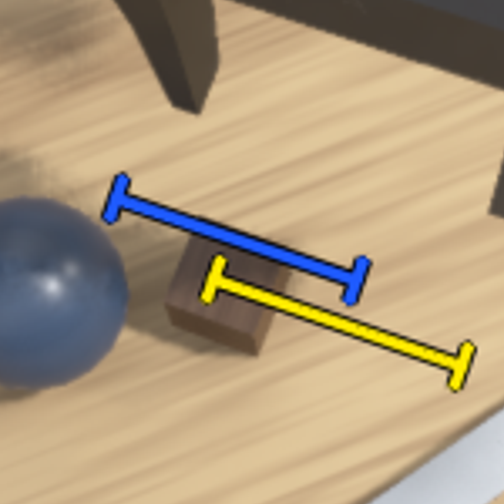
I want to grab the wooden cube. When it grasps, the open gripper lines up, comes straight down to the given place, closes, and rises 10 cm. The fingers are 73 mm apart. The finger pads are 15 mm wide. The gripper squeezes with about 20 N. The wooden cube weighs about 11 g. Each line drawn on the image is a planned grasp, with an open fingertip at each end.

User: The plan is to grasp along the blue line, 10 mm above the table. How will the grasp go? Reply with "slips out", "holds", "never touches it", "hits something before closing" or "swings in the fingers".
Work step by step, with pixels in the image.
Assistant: Open fingertips: (116, 198) and (356, 280)
Way in: clear.
The fingers overlap it by 17 mm from their tips.
Width at the pads: 26 mm
Once gripped, the pads press on it head-on.
Weight: about 11 g
Center of mass: (229, 287), 12 mm horizontally from the middle of where it's gripped
The pads can hold that.
Answer: holds
